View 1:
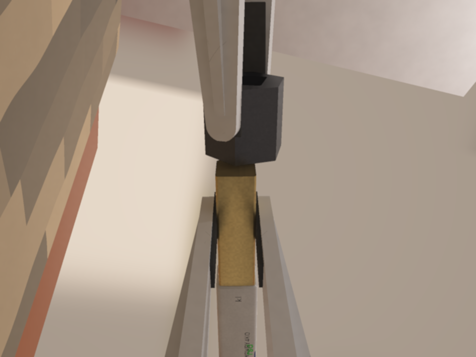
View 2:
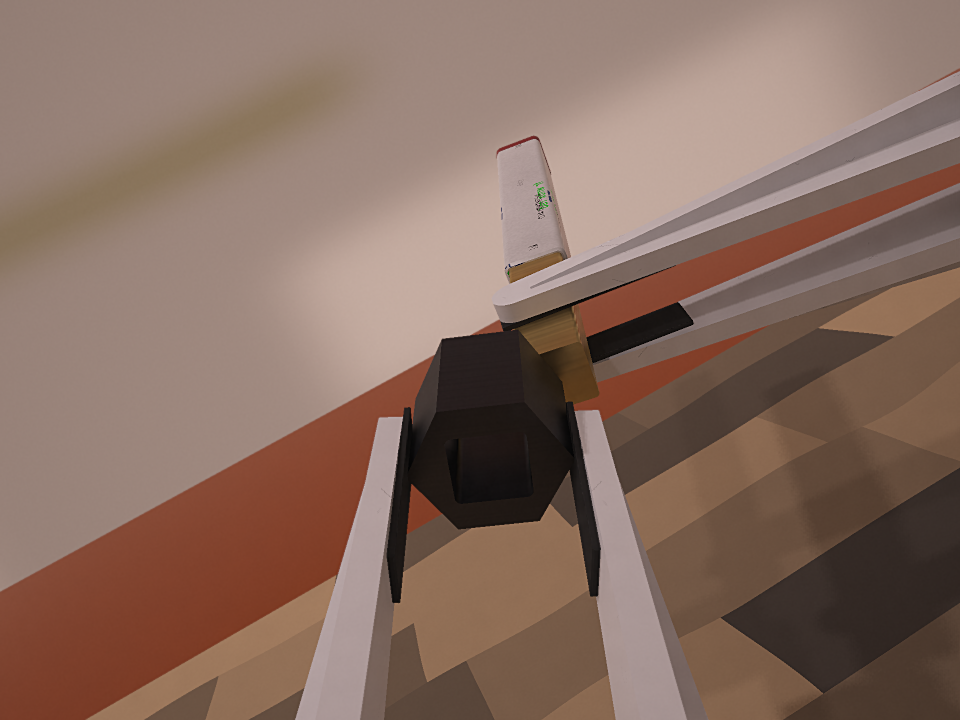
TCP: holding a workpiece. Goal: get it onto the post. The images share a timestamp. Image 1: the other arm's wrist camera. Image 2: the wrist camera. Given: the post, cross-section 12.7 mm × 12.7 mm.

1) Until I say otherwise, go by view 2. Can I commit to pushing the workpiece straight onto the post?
No. Roll the workpiece 13° anticlockwise, as seen from its tail end. Shift the workpiece 13.1 mm to the right. Then guide it straight on.
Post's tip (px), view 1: (235, 168)
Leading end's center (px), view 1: (244, 150)
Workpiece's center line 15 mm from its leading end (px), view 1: (244, 108)
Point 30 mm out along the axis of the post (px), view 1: (234, 73)
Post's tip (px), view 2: (558, 379)
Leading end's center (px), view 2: (488, 389)
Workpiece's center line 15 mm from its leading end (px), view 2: (489, 435)
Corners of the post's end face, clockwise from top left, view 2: (514, 362), (580, 340), (600, 395), (537, 416)
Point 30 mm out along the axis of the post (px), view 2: (574, 479)
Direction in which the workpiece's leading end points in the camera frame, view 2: [0.00, -0.50, 0.87]
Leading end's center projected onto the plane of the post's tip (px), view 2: (488, 387)
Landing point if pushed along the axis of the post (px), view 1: (244, 152)
